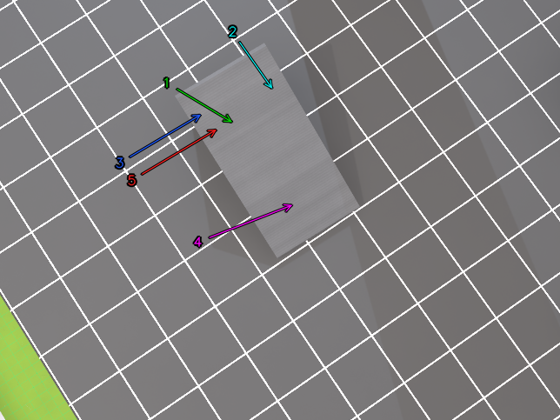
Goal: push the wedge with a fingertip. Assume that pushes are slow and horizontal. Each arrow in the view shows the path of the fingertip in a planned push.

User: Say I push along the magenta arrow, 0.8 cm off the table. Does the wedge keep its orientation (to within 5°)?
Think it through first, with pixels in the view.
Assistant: The push goes from (209, 237) to (291, 205).
In the view, it goes mostly right.
The center of mass is at (259, 136).
The push's line passes below the center of mass.
Pushing right, below the center of mass, turns it counterclockwise.
Answer: No.
